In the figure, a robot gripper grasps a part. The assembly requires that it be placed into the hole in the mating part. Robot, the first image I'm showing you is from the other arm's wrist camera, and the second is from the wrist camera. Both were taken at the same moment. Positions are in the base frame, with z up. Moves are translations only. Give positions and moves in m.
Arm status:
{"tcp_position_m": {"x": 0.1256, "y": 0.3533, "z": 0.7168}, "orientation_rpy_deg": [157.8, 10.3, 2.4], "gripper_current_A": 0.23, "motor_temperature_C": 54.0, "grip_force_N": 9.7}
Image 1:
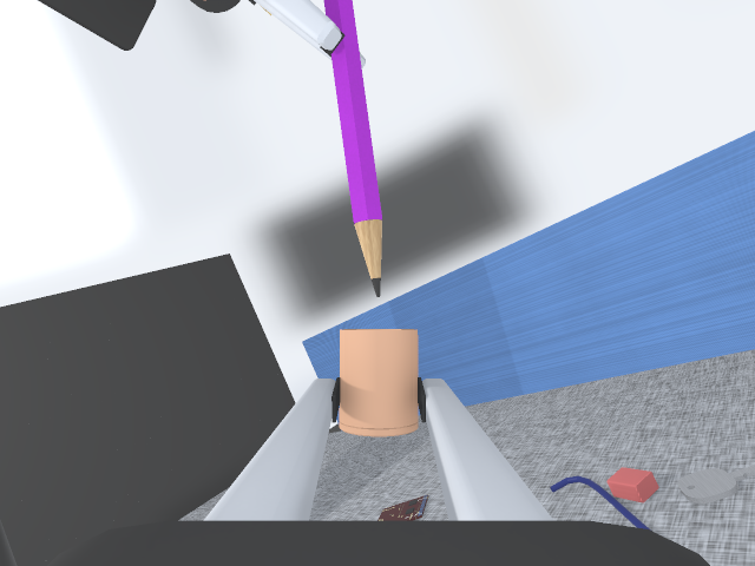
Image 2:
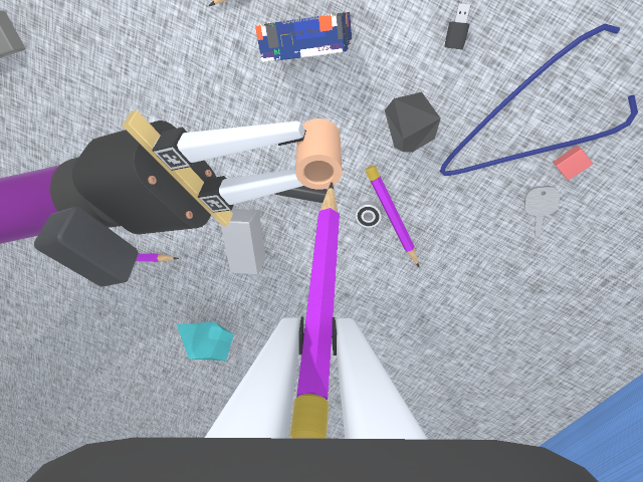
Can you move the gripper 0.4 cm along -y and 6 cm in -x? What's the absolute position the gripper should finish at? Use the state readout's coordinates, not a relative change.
{"x": 0.0656, "y": 0.3493, "z": 0.7168}
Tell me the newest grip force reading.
9.7 N
